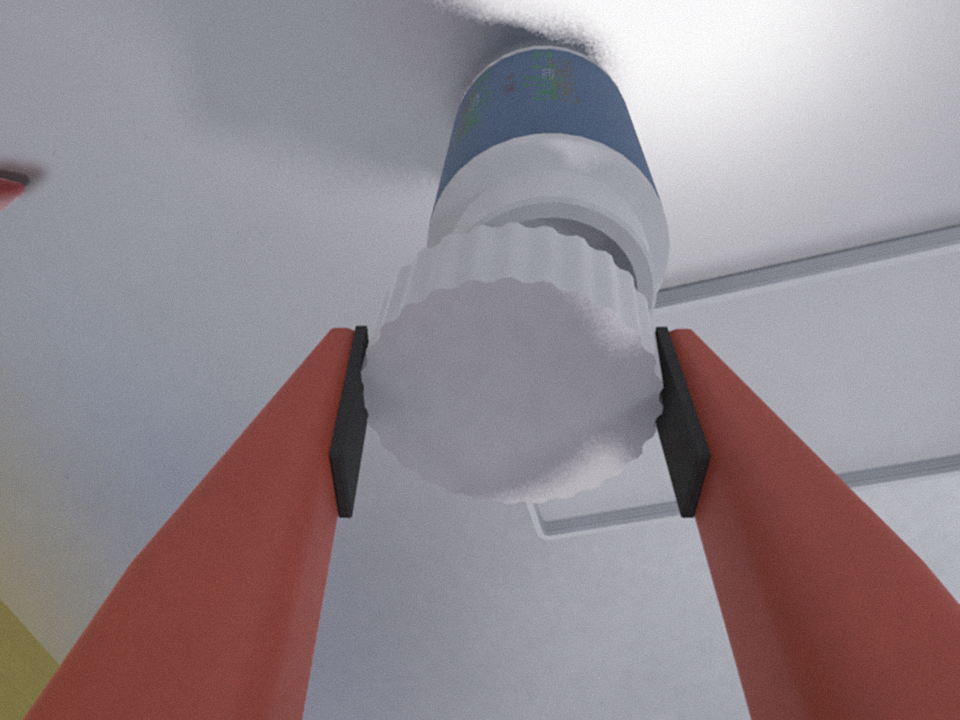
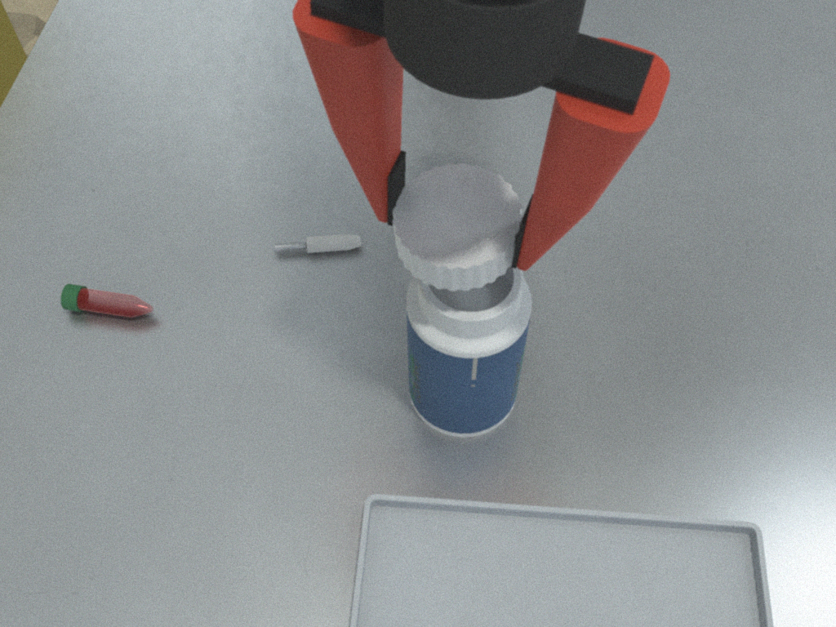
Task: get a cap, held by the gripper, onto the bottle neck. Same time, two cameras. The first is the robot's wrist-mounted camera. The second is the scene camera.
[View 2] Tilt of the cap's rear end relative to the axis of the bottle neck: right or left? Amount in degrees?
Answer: Left, 3 degrees
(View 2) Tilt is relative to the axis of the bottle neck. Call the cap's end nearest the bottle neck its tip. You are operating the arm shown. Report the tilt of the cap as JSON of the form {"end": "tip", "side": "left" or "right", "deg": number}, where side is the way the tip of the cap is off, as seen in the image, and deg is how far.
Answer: {"end": "tip", "side": "right", "deg": 3}
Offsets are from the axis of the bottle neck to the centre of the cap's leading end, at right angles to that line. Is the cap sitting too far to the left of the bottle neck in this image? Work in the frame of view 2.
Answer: Yes
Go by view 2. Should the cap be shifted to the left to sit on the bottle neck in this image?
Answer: No
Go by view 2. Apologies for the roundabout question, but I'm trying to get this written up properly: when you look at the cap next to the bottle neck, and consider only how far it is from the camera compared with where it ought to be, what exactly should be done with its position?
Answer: Move it closer to the camera
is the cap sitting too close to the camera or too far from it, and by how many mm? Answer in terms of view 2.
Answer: too far from the camera, 4 mm
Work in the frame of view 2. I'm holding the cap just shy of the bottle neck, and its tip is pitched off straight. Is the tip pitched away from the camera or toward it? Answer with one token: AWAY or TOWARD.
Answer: AWAY
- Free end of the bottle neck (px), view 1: (548, 299)
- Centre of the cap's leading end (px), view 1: (513, 344)
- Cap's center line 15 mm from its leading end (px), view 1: (509, 400)
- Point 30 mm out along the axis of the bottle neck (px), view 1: (552, 387)
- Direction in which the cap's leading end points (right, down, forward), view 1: [0.08, -0.63, 0.77]
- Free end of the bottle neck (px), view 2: (470, 275)
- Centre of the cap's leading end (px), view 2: (458, 237)
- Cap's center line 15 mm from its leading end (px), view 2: (457, 215)
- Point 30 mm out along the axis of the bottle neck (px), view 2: (473, 231)
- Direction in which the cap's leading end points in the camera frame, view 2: [0.06, 0.50, 0.87]
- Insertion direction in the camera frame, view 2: [0.01, 0.54, 0.84]
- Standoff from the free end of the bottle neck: 0.020 m
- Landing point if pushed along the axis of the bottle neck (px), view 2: (456, 267)
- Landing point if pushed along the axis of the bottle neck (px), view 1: (515, 289)
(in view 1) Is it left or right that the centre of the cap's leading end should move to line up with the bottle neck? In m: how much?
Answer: Right, 0.007 m
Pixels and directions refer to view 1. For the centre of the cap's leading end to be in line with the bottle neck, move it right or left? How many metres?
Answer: Right, 0.007 m
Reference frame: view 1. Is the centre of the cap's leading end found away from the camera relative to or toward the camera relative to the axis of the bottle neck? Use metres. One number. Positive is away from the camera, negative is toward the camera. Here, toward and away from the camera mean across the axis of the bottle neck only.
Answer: -0.002
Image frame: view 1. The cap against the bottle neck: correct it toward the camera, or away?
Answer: away
